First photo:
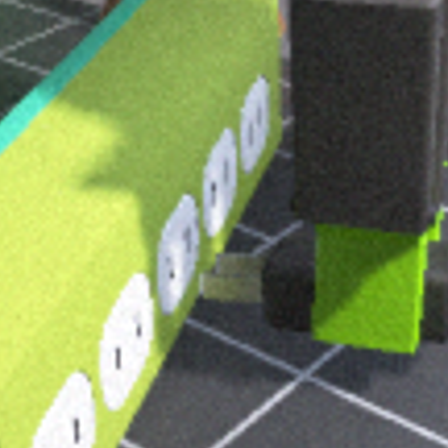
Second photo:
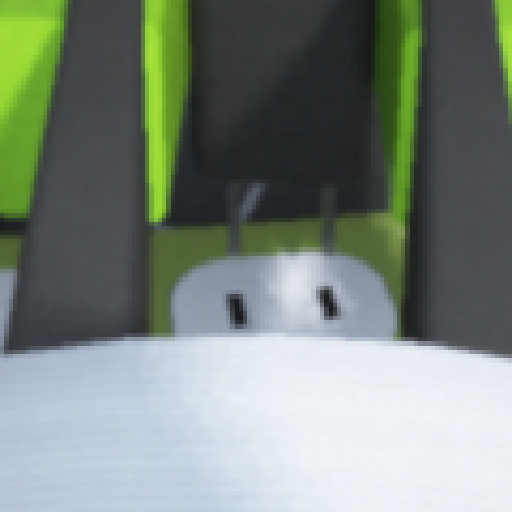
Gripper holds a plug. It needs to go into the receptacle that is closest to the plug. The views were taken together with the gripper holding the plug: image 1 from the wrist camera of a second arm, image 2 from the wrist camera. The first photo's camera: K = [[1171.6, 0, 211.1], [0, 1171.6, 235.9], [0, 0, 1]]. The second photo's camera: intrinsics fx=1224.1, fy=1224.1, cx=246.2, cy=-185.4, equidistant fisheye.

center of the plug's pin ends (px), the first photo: (209, 274)
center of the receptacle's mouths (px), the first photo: (179, 254)
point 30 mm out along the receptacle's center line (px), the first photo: (298, 268)
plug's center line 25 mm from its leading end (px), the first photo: (309, 282)
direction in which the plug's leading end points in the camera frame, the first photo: [-0.96, -0.06, 0.28]
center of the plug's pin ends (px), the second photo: (281, 243)
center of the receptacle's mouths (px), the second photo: (283, 307)
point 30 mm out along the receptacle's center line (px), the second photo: (288, 127)
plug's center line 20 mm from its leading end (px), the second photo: (282, 127)
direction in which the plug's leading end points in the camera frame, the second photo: [0.01, 0.94, 0.35]
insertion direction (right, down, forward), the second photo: [-0.01, 0.95, 0.30]
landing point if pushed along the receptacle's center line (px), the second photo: (280, 285)
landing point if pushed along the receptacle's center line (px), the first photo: (180, 271)
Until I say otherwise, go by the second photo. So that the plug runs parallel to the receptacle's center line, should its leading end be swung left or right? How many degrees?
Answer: 1° left
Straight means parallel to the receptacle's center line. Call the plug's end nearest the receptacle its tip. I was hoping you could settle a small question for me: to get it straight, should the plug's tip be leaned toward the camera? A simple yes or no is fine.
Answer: Yes
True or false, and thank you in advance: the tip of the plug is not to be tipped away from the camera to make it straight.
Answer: True
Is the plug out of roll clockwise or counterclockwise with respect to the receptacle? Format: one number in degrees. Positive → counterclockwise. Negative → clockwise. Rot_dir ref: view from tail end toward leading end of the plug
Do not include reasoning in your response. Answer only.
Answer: -10
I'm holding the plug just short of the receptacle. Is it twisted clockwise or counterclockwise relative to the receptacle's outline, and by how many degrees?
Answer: Clockwise, 10 degrees.
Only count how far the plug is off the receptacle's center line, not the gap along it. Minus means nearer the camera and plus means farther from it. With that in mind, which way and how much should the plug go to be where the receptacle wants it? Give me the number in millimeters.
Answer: -4.7 mm
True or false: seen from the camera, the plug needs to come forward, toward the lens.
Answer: True
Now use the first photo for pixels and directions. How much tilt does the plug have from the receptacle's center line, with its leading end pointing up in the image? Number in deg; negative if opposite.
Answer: -3
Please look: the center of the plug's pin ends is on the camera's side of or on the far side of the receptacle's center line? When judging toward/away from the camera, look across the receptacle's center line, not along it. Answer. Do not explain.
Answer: far side
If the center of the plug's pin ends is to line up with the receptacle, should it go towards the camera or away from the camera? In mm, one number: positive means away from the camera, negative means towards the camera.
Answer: -2.4
